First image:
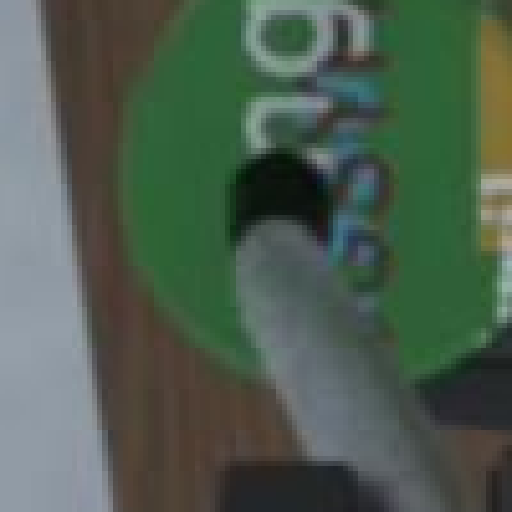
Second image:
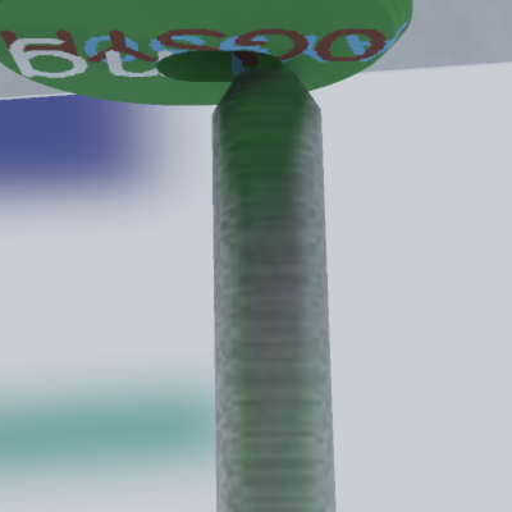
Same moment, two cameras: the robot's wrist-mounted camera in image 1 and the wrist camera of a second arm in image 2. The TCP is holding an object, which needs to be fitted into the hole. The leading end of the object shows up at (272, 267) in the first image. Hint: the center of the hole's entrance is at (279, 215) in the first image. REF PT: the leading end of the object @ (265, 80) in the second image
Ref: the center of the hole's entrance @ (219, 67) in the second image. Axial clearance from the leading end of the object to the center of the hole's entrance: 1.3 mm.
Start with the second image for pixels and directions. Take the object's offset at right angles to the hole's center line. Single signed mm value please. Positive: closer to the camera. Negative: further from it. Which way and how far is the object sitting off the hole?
-1
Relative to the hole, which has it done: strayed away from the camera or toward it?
away
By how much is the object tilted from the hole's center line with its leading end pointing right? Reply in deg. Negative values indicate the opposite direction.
-1
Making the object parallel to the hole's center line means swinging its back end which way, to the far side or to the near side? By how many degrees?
10 degrees to the far side
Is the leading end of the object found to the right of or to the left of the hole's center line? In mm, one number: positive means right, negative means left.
+5
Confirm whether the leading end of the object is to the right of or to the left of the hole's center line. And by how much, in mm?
5 mm right
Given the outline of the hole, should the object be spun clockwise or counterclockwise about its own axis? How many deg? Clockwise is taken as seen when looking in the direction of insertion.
0 degrees
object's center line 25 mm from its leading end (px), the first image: (310, 333)
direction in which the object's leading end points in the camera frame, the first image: [-0.18, -0.19, 0.96]
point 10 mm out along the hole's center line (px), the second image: (219, 161)
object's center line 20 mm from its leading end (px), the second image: (270, 262)
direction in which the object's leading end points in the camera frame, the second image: [0.00, -0.98, 0.20]
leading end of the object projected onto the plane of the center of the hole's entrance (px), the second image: (265, 68)
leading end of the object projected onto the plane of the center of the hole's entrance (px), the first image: (273, 265)
